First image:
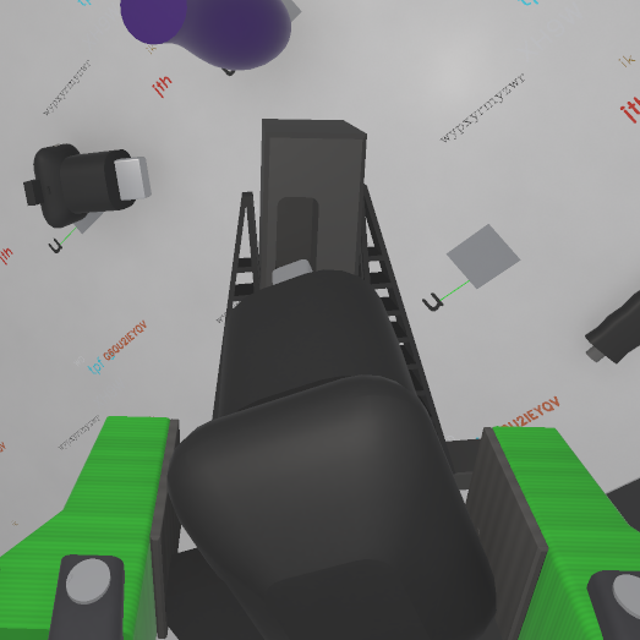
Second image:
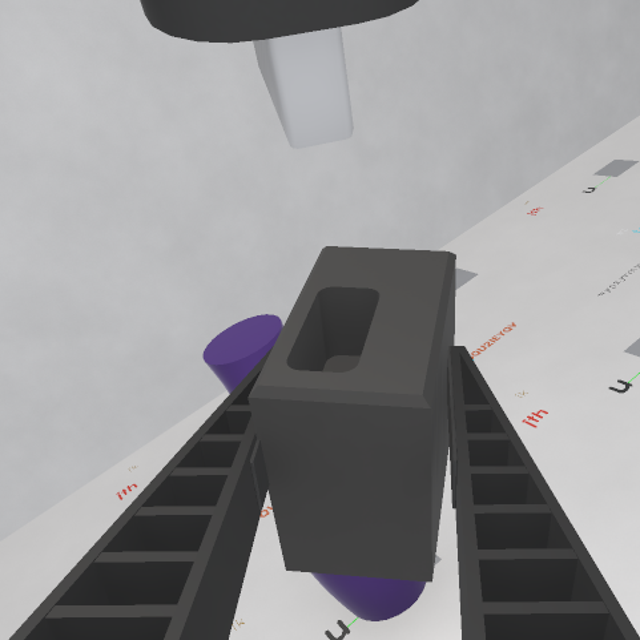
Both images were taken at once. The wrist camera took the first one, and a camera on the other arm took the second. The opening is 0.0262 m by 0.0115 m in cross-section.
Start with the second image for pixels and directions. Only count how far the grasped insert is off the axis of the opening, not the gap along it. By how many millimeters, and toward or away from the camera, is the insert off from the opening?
2.7 mm toward the camera.

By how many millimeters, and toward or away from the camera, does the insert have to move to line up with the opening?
2.7 mm away from the camera.

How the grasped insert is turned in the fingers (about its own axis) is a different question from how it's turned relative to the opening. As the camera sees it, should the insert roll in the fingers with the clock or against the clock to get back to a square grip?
with the clock

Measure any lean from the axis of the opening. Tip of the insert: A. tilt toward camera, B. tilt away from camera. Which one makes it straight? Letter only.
A

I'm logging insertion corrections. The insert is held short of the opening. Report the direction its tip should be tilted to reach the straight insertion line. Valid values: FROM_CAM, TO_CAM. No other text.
TO_CAM

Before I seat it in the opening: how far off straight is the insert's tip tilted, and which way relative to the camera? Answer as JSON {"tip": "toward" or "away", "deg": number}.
{"tip": "away", "deg": 11}

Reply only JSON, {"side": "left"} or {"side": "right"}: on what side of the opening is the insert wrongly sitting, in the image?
{"side": "left"}

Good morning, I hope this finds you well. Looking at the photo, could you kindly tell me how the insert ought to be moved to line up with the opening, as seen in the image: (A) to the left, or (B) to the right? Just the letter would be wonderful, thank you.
B

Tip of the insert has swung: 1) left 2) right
2

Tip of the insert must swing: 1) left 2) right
1

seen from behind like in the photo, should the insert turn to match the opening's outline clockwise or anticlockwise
clockwise

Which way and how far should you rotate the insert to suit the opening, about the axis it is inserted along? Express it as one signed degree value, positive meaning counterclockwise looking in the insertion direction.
-24°

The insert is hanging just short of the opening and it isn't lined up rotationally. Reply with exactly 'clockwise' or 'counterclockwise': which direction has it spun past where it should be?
counterclockwise
